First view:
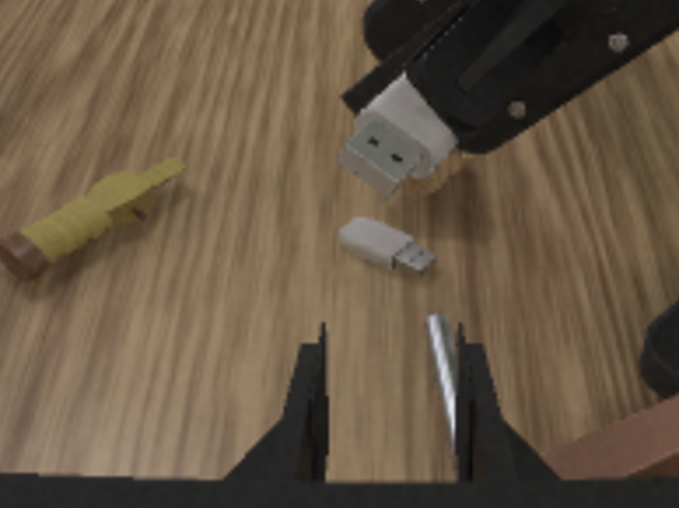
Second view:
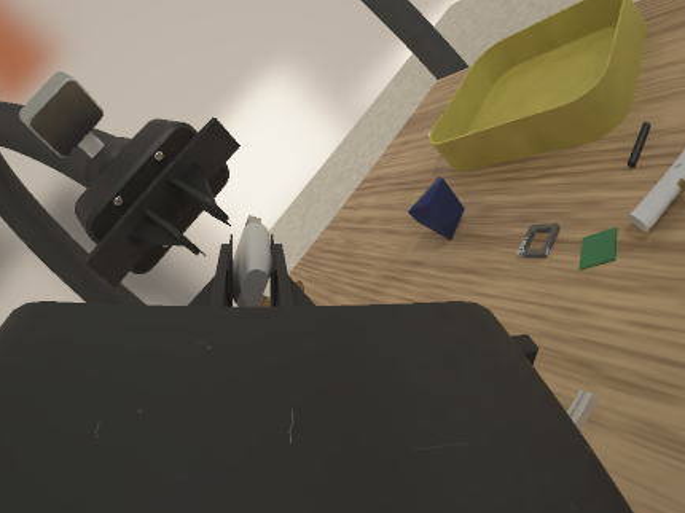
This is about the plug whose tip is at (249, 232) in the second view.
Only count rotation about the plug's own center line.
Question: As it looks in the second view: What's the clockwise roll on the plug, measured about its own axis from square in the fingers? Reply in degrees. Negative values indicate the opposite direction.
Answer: 18
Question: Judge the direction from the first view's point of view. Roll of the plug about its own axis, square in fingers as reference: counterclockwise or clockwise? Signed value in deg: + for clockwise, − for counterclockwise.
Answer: -18
